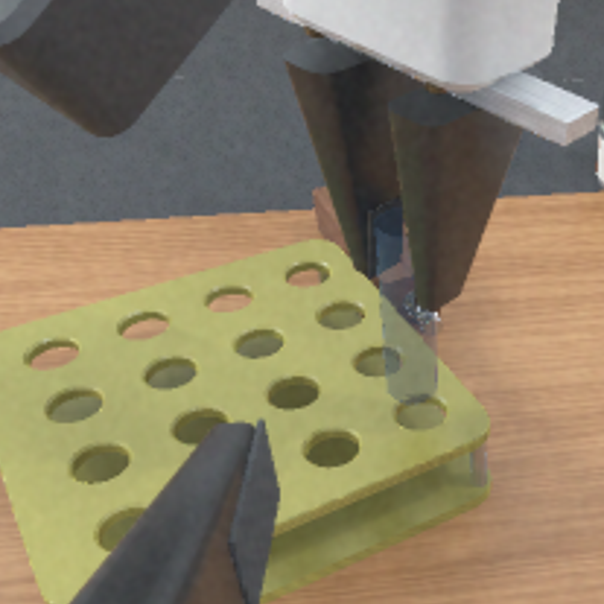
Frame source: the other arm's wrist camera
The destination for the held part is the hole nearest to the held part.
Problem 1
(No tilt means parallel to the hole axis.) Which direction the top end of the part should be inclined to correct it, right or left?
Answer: It should be inclined to the left.
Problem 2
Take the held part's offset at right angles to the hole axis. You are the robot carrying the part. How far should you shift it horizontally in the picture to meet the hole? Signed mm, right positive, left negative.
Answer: +2.0 mm
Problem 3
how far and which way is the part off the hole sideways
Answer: 2.0 mm left
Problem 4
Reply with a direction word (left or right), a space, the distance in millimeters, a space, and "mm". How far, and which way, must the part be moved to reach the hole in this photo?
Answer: right 2.0 mm
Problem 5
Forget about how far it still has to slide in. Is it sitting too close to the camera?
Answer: Yes
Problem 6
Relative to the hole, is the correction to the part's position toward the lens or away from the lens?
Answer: Away from the lens
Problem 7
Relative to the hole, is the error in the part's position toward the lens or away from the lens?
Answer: Toward the lens
